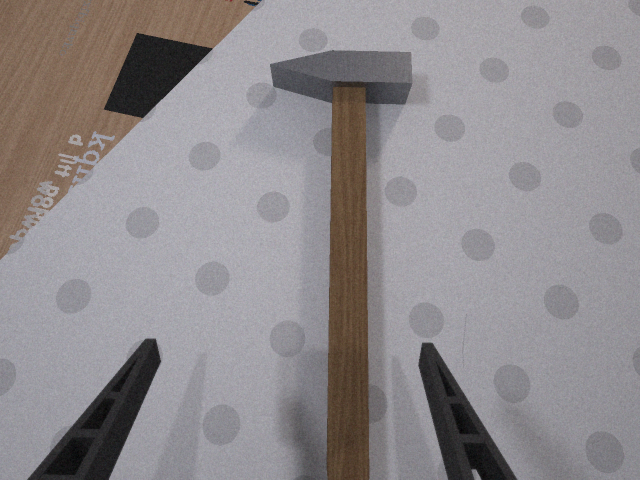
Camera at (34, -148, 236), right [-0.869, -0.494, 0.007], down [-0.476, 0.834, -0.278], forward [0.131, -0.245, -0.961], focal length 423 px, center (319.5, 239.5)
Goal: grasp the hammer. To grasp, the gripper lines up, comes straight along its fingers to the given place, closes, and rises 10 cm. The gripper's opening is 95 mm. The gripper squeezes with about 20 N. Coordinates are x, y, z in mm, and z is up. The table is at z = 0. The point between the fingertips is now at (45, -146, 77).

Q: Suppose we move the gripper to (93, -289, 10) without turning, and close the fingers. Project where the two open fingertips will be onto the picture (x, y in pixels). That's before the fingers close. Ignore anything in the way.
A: (270, 103) and (425, 105)

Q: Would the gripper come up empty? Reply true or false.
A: false

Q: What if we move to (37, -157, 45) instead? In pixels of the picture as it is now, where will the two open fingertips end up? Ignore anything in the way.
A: (214, 338) and (430, 341)

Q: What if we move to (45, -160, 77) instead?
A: (179, 317) and (436, 321)

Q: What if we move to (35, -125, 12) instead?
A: (196, 403) and (388, 405)

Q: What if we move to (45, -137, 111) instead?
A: (95, 376) and (434, 381)

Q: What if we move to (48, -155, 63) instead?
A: (175, 328) and (413, 331)

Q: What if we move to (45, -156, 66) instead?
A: (182, 329) and (423, 333)
